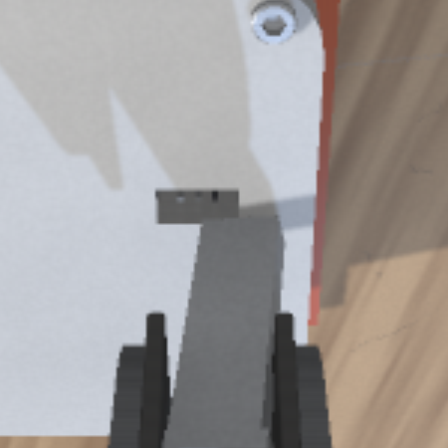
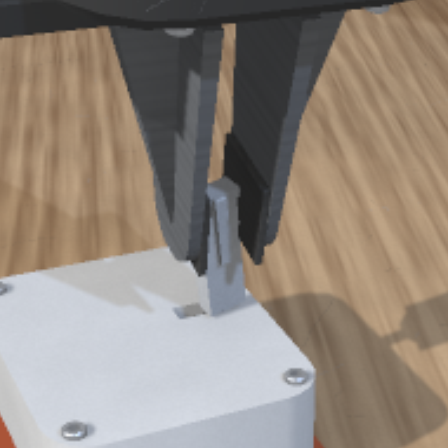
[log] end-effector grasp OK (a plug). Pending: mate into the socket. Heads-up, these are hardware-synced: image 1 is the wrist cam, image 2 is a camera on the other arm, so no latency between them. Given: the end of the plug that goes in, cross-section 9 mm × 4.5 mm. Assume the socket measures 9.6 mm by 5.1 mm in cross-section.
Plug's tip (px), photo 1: (243, 229)
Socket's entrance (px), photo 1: (197, 206)
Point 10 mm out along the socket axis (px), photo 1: (195, 266)
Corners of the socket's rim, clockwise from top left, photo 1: (155, 189), (239, 189), (238, 224), (157, 224)
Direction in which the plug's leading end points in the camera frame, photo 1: [0.11, -0.60, 0.79]
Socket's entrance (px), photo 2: (196, 309)
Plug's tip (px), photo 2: (223, 304)
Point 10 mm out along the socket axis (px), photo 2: (194, 268)
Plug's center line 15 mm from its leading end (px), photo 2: (217, 248)
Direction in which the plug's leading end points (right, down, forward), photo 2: [-0.01, 0.66, 0.75]
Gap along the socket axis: 1 mm
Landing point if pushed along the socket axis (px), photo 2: (223, 309)
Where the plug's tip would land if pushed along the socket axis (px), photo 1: (243, 222)

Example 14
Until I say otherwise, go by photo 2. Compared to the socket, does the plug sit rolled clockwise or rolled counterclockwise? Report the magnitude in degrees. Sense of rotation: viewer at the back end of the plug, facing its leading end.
10.9 deg counterclockwise

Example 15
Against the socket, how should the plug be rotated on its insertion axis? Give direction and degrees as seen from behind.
Clockwise 10.9°

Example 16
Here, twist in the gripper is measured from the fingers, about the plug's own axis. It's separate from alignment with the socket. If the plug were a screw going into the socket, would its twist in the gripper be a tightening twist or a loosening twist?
It would be a loosening twist of 11.3 degrees.

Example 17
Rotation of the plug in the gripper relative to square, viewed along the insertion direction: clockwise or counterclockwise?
Counterclockwise

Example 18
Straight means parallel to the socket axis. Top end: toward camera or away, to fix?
away

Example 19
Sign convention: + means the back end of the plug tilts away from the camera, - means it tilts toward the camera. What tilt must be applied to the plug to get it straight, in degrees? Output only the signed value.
+9.1

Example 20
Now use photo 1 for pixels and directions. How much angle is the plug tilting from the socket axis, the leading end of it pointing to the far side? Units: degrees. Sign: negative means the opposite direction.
-7.4

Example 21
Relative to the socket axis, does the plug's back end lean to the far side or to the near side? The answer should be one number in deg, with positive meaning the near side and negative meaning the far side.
-7.4
